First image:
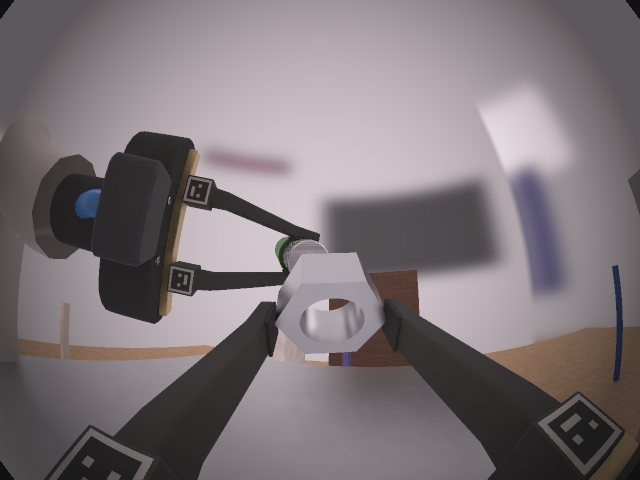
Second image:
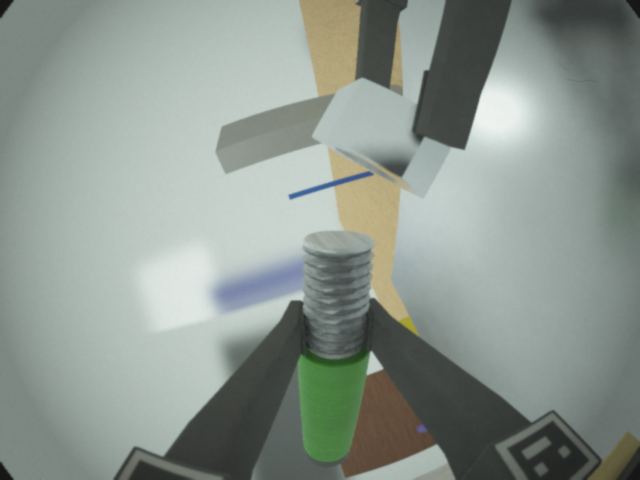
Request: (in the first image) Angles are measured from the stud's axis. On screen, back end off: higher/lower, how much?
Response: Lower, 26°
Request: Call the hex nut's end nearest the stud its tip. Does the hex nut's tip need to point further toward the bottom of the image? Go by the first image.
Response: Yes
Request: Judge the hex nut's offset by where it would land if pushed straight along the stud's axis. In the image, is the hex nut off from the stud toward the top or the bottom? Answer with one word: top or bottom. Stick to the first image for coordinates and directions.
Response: bottom
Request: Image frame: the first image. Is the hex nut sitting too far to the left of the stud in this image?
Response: No
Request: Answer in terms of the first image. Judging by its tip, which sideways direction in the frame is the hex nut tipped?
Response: Right
